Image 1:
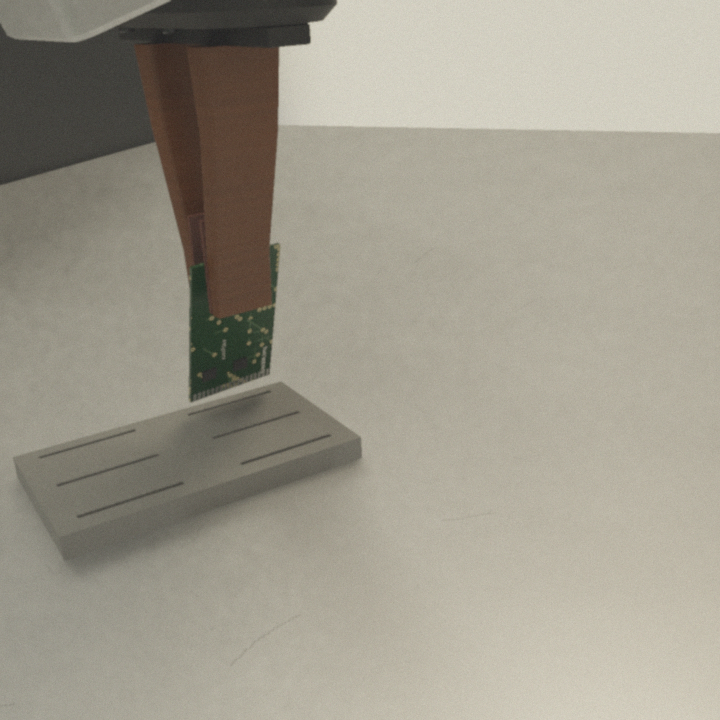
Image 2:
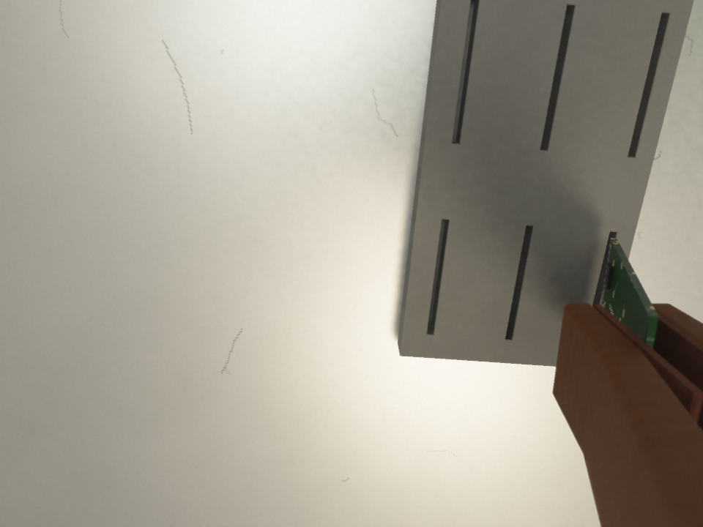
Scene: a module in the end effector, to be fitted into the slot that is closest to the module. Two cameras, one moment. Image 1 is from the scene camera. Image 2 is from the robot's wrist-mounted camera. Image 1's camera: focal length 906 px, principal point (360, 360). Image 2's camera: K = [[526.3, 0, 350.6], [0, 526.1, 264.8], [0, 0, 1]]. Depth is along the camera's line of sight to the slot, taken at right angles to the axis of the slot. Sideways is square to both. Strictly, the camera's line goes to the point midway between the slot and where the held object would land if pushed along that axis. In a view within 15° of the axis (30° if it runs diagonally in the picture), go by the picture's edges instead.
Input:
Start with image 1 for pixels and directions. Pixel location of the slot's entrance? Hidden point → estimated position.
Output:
(230, 402)
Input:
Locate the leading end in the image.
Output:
(230, 387)
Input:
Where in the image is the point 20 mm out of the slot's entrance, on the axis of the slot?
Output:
(225, 358)
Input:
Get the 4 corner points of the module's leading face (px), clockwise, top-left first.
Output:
(188, 400), (267, 372), (269, 374), (190, 403)
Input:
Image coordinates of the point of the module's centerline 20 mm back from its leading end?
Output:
(231, 350)
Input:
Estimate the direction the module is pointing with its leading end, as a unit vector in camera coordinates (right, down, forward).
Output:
[-0.13, 0.76, 0.64]
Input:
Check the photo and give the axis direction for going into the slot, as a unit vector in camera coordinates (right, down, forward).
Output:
[0.05, 0.92, 0.38]
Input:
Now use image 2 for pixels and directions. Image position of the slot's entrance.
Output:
(599, 290)
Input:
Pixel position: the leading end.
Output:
(604, 298)
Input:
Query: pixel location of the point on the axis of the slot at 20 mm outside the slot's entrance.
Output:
(632, 316)
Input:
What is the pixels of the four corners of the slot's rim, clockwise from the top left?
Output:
(610, 231), (617, 232), (589, 345), (583, 344)
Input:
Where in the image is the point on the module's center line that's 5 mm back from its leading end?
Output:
(606, 304)
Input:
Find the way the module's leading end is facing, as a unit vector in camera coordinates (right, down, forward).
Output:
[0.34, -0.26, 0.90]
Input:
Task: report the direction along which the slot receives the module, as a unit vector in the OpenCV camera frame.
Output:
[0.00, -0.31, 0.95]
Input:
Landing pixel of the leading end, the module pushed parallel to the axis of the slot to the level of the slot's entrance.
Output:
(593, 289)
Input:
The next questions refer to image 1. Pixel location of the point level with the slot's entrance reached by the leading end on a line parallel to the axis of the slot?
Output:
(232, 404)
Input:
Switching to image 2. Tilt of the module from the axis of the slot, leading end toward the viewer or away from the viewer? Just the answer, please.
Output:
Away
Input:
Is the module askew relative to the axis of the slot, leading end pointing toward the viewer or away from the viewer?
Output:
Away
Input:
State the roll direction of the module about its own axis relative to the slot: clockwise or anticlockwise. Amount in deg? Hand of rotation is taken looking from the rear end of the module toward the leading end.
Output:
4° anticlockwise
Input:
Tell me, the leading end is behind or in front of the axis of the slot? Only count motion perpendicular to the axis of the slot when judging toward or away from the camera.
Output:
In front
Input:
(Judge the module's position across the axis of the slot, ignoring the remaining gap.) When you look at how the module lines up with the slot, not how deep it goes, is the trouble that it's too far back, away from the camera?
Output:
No
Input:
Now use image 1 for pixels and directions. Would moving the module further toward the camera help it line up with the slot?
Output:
No
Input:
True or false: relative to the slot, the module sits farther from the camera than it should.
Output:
False
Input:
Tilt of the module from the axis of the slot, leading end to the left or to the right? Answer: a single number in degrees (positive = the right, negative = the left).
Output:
-7
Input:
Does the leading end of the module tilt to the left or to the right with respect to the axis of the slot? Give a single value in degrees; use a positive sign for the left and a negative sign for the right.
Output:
7
